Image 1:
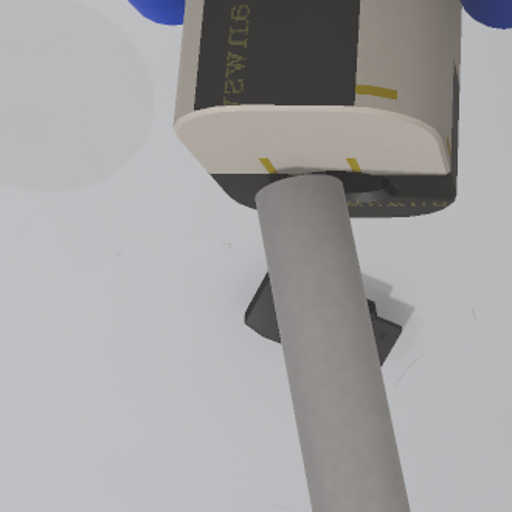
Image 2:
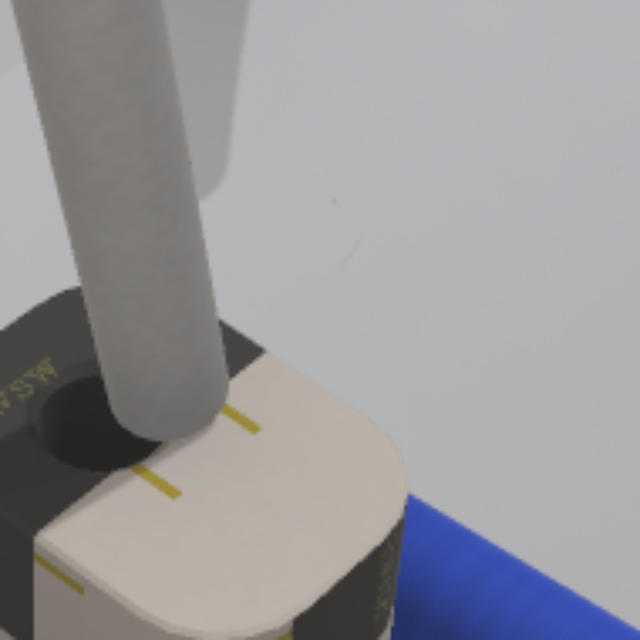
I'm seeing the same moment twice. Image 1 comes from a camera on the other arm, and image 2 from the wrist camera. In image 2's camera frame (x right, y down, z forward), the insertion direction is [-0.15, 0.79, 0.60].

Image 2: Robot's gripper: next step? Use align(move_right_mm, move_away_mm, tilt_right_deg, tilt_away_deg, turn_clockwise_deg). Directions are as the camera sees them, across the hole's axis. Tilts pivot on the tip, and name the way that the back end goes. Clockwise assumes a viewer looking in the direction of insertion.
align(-3.2, -1.0, 8, 12, 0)
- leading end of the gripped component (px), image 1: (299, 192)
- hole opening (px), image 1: (345, 187)
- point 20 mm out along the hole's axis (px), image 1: (329, 470)
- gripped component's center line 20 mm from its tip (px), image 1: (353, 471)
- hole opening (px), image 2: (103, 414)
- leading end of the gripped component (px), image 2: (169, 388)
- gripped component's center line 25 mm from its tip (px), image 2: (107, 92)
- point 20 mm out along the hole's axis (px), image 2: (111, 115)
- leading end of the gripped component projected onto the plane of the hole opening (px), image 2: (168, 400)
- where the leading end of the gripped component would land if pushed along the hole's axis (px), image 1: (300, 180)

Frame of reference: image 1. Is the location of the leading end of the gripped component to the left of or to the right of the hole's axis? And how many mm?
left, 3 mm

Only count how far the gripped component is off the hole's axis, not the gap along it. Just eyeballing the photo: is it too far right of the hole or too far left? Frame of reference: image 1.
It's too far left.
